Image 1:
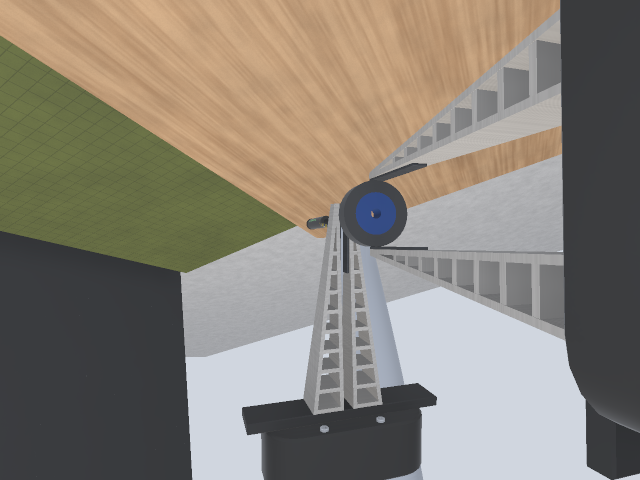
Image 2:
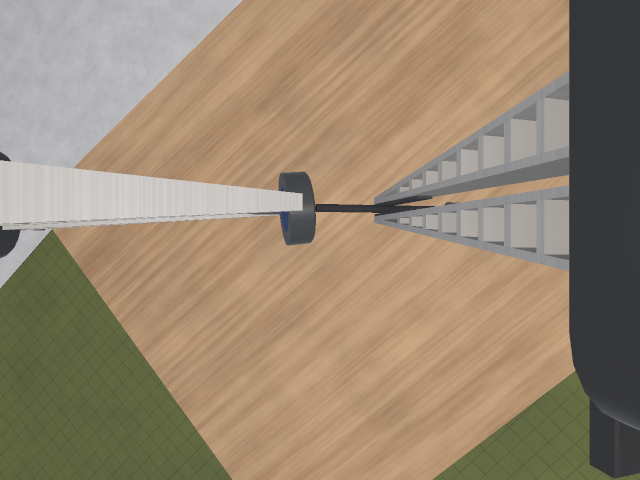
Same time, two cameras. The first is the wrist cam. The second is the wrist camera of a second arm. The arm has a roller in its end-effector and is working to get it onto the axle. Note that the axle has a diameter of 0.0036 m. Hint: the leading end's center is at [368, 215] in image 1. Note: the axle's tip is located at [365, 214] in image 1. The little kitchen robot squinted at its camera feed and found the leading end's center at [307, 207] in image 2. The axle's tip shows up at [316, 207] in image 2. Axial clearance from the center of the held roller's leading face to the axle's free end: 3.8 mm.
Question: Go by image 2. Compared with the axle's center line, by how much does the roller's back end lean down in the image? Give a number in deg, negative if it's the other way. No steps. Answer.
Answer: 6
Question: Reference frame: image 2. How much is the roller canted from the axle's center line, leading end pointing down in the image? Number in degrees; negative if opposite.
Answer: -6
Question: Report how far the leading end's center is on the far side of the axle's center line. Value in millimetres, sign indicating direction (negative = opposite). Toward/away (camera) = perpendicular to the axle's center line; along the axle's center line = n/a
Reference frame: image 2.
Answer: -0.5
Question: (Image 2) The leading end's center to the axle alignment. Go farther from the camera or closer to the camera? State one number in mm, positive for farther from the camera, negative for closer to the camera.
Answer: 0.5
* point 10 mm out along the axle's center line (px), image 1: [374, 213]
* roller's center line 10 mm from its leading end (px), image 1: [375, 213]
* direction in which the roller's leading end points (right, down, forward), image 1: [-0.20, 0.01, 0.98]
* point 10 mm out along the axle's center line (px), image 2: [293, 207]
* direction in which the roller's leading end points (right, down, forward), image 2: [0.97, -0.10, 0.22]
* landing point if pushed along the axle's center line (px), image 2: [316, 207]
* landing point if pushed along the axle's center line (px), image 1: [365, 215]
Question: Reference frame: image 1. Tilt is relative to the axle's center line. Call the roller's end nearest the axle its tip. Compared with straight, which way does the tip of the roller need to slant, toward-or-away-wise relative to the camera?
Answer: Toward the camera
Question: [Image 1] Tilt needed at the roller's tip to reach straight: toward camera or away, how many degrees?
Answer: Toward, 6°
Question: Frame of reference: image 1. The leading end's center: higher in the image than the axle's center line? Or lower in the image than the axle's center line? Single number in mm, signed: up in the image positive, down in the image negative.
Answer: -0.5
